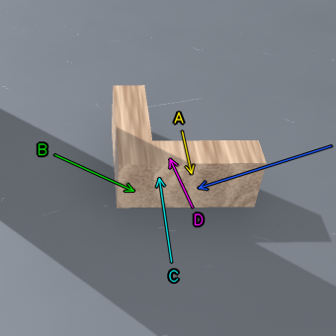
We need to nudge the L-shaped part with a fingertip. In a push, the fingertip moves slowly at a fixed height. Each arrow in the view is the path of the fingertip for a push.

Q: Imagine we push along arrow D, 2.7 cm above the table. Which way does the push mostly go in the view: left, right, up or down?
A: up

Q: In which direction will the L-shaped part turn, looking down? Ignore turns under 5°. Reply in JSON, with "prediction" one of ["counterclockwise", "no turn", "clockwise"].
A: {"prediction": "no turn"}
